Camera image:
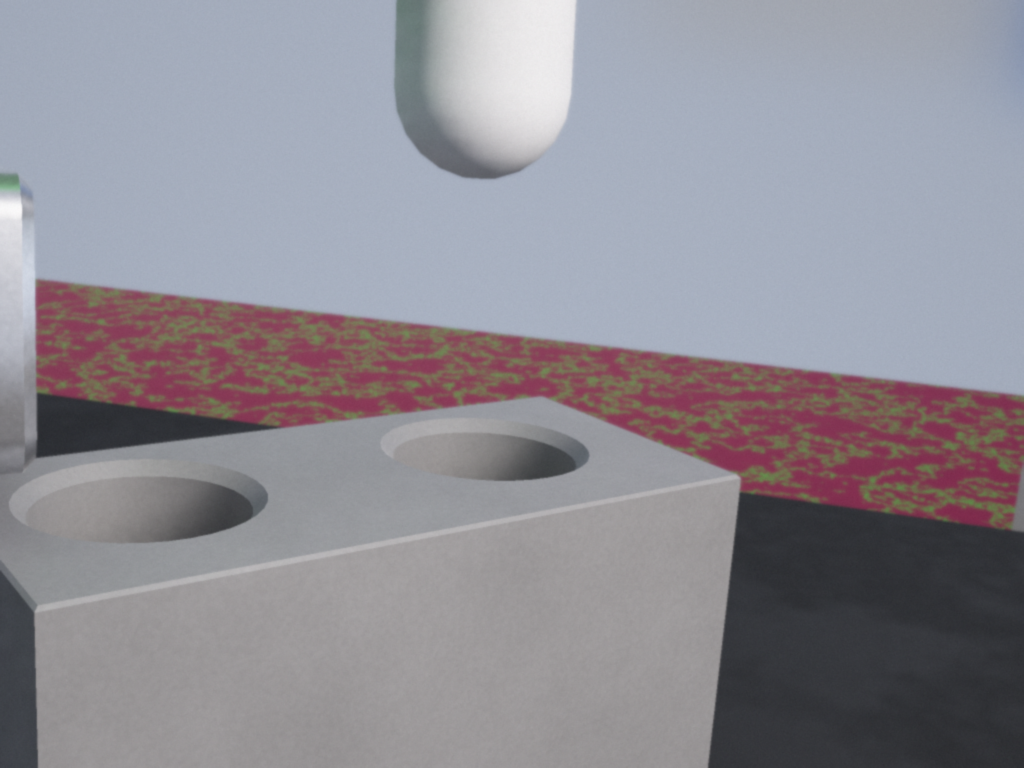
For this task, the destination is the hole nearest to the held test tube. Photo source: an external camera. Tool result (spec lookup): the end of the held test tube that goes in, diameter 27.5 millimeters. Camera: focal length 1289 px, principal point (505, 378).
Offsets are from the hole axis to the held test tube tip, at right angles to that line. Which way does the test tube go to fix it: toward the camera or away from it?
Toward the camera, 4.3 mm.

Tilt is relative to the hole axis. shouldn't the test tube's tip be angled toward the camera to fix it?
no

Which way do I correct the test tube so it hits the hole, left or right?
right

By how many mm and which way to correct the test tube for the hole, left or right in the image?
3.6 mm right

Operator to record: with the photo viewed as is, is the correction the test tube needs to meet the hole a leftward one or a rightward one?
Rightward
